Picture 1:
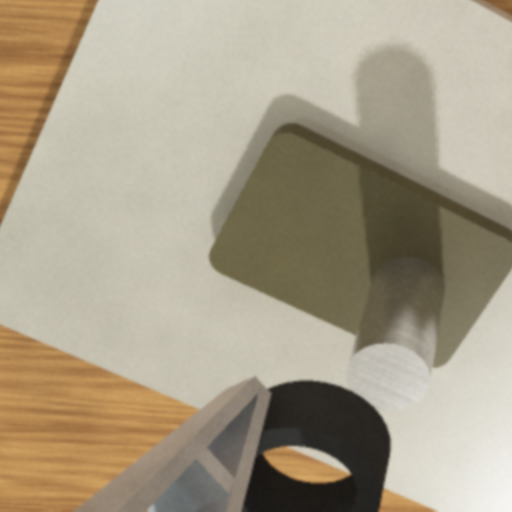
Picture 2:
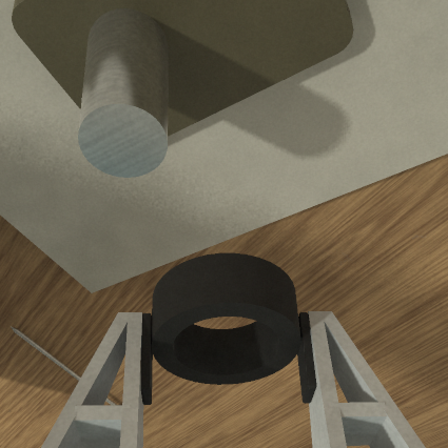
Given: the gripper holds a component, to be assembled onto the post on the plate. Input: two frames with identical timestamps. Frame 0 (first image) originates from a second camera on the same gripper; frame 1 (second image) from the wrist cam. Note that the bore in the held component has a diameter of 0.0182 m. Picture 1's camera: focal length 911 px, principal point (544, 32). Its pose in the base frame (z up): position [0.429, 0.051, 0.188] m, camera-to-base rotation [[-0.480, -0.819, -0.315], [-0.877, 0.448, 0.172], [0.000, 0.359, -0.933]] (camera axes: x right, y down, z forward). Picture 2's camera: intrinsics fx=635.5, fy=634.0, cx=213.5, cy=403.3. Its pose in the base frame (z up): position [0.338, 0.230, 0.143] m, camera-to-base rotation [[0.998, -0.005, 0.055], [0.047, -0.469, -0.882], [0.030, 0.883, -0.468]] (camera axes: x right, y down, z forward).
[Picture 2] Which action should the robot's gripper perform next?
Shift the component 19 mm to the left and 4 mm nearer to the camera. Then push it straight on.
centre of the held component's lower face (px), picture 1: (313, 440)
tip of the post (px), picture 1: (388, 377)
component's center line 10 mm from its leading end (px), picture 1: (298, 491)
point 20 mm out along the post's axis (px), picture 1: (370, 454)
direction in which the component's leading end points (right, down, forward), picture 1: [0.00, -0.36, 0.93]
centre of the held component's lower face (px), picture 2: (224, 300)
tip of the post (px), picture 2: (123, 143)
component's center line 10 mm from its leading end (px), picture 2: (226, 347)
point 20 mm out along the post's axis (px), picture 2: (119, 219)
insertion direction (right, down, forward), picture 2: [-0.03, -0.88, 0.47]
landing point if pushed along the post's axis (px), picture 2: (217, 161)
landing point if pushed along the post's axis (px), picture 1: (355, 303)
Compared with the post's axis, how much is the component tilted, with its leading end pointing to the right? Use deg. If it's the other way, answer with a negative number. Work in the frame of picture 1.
0.0
